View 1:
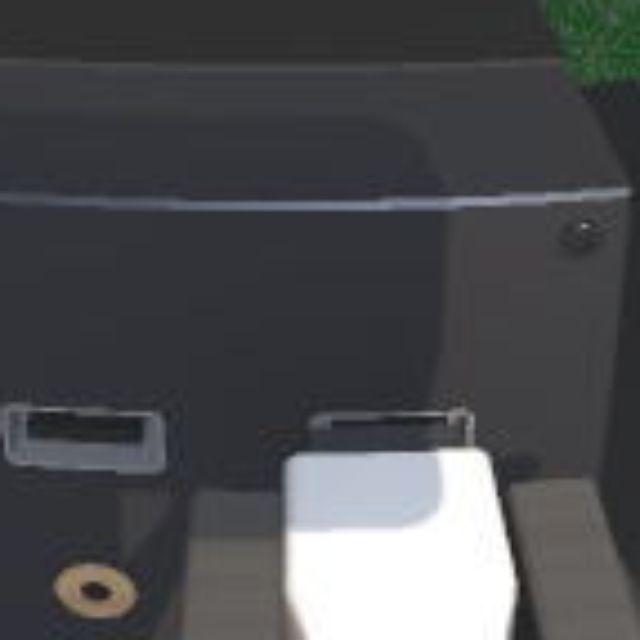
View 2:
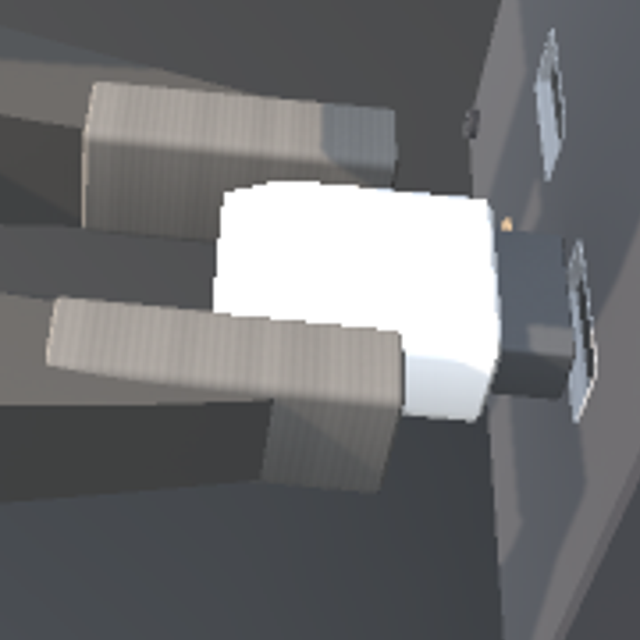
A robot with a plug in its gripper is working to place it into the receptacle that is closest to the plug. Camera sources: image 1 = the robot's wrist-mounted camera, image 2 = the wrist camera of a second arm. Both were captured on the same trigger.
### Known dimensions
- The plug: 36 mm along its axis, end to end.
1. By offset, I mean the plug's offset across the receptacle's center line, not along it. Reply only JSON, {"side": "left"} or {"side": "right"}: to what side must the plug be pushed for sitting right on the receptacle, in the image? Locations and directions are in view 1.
{"side": "right"}
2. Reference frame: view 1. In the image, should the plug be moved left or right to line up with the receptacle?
Right
